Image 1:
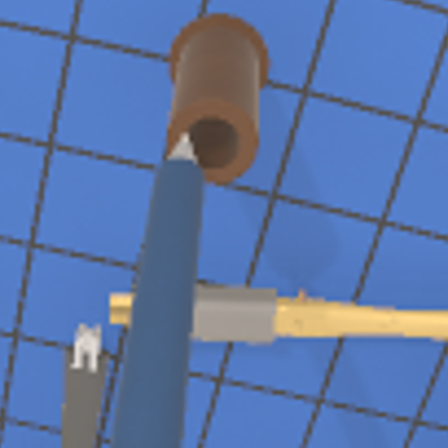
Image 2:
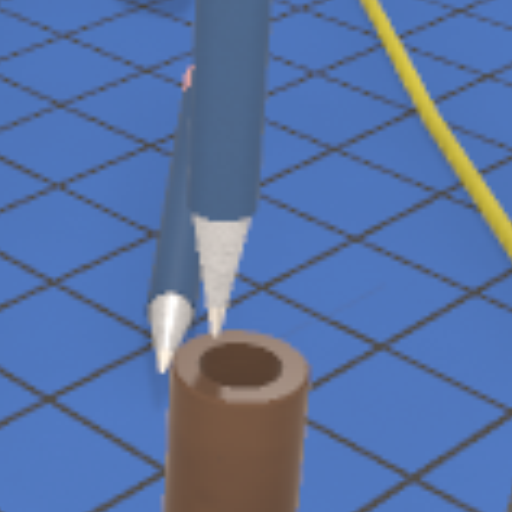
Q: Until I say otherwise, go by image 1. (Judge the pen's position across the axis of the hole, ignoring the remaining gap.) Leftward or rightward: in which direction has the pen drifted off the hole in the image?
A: Leftward
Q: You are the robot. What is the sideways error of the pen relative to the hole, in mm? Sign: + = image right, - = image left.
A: -4.2 mm
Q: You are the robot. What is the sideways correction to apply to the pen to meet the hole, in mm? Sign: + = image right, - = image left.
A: +4.2 mm
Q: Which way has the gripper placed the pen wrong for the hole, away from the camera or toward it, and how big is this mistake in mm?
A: Toward the camera, 1.4 mm.
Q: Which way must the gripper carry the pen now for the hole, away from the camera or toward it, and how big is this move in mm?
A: Away from the camera, 1.4 mm.
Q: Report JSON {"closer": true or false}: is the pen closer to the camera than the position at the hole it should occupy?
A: {"closer": true}
